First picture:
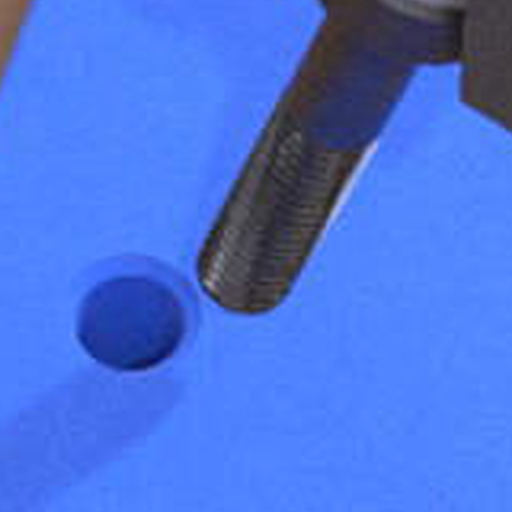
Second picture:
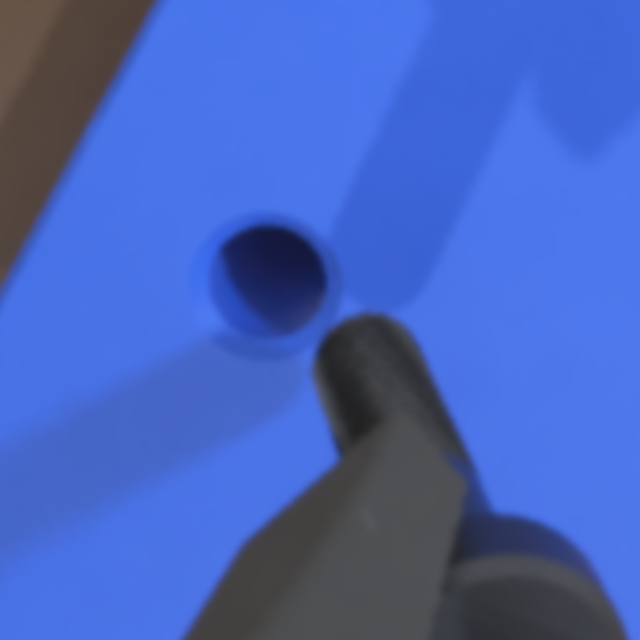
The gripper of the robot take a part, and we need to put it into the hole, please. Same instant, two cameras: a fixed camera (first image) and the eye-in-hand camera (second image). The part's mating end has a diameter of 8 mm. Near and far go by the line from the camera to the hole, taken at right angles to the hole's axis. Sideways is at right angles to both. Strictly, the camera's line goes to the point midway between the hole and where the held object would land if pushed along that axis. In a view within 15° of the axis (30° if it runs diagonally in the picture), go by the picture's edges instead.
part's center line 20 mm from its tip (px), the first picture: [318, 137]
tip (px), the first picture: [242, 274]
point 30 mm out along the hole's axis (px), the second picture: [192, 443]
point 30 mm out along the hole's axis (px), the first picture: [131, 108]
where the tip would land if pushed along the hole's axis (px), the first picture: [239, 327]
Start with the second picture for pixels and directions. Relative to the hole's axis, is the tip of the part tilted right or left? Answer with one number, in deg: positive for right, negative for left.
-14.3
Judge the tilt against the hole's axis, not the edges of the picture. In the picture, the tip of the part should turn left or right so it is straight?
right
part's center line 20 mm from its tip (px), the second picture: [412, 481]
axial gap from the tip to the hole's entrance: 8.2 mm
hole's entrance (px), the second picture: [265, 287]
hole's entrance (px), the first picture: [130, 314]
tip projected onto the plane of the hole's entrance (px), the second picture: [377, 323]
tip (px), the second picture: [365, 362]
